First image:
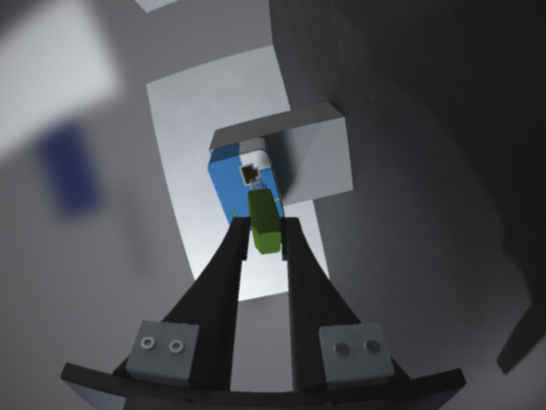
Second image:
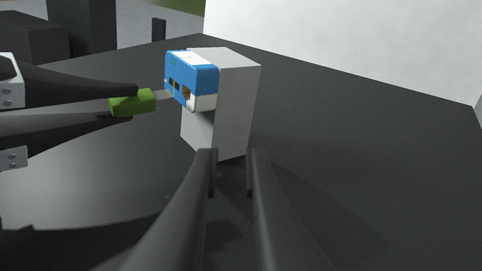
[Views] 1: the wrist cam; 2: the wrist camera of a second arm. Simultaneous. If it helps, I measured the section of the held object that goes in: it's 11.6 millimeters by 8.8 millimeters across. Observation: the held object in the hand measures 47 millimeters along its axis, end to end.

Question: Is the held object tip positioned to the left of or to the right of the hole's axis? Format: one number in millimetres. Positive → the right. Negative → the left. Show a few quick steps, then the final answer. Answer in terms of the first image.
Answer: Tip at (255, 187), hole at (249, 174)
Gap along the axis ≈ 12.5 mm
Pushed straight in, it lands at (255, 177)
Its miss has a component of 6.2 px to the right
Scale that way ≈ 1.63 px/mm
Offset = 6.2 / 1.63 = 3.8 mm
Answer: +3.8
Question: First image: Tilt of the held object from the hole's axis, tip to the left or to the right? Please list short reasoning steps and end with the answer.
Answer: Tip at (255, 187)
30 mm back along its center line: (264, 219)
If it were straight, that would be at (257, 217)
The difference has a component of 6.7 px to the right
At about 2.03 px/mm, that's 6.7 / 2.03 = 3.3 mm
Its back end leans asin(3.3 / 30) = 6° that way, so its tip points to the left
Answer: Left
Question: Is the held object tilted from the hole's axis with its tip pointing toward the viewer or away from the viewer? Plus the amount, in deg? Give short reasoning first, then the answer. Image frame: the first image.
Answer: If it were straight, the held object would be seen about 29° from end-on
It's seen about 33° from end-on
Its back end leans 33 - 29 = 4° away from the viewer, so its tip points toward the viewer
Answer: Toward, 4°
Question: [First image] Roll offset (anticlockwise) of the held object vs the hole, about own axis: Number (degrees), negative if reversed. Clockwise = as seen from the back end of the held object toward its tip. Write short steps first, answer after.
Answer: Across its tip, its midline runs from (248, 187) to (263, 186)
Matched to the hole, that would run from (248, 189) to (263, 184)
So it's rolled about 13° clockwise
Answer: -13
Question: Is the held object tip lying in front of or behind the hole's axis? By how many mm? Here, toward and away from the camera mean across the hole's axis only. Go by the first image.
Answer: Behind, 1.7 mm
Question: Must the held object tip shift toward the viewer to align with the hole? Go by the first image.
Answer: Yes
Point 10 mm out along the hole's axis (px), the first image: (249, 182)
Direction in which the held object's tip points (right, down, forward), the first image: [-0.18, -0.58, 0.79]
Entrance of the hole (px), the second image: (186, 92)
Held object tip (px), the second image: (170, 96)
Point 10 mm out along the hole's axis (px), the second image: (175, 93)
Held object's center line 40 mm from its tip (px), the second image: (120, 104)
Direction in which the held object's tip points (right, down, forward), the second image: [0.85, -0.22, 0.47]
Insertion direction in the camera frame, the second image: [0.80, -0.18, 0.58]
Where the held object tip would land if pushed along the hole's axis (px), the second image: (184, 94)
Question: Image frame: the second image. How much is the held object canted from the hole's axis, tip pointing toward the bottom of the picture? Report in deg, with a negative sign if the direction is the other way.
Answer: -3
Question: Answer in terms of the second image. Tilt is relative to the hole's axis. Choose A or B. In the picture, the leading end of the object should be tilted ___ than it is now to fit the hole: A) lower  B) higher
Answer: A
